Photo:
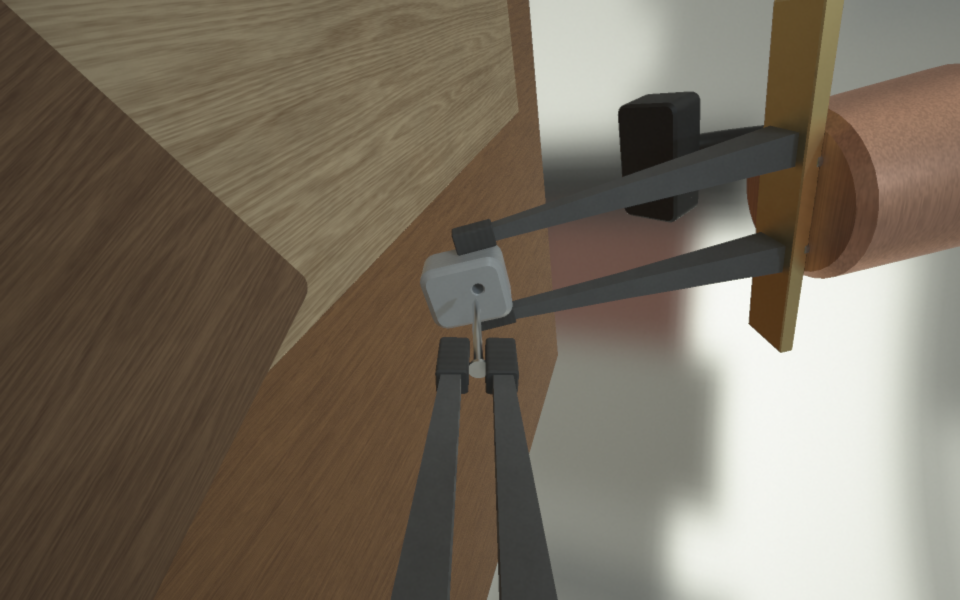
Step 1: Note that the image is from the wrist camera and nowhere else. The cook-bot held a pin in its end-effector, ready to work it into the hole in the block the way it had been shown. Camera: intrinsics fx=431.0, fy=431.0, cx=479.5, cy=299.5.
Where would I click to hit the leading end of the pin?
(475, 298)
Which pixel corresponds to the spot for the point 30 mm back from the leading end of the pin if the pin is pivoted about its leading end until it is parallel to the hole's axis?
(474, 350)
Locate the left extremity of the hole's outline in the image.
(471, 289)
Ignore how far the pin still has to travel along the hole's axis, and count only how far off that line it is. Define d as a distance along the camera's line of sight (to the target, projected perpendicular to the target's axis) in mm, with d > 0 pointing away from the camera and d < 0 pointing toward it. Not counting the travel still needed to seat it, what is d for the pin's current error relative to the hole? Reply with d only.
-2.7
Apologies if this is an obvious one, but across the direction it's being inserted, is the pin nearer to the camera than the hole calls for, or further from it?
nearer
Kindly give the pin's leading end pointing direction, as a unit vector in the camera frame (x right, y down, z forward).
[-0.03, -0.54, 0.84]
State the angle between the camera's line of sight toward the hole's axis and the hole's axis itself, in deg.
30 degrees
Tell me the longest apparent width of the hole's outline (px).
12 px
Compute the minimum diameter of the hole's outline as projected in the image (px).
10 px
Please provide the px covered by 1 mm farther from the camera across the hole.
2.3
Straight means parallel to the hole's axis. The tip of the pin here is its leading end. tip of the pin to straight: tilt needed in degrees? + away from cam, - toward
+2°
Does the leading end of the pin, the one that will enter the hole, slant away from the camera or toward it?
toward
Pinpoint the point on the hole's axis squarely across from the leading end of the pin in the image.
(477, 305)
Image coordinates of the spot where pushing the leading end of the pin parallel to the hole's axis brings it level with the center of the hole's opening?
(475, 283)
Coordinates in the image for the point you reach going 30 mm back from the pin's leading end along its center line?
(478, 353)
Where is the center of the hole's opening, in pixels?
(477, 289)
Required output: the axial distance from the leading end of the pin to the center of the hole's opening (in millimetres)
11.3 mm
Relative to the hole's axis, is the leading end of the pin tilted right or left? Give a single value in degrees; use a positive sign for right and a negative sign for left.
-2
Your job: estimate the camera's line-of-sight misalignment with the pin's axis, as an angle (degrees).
33 degrees
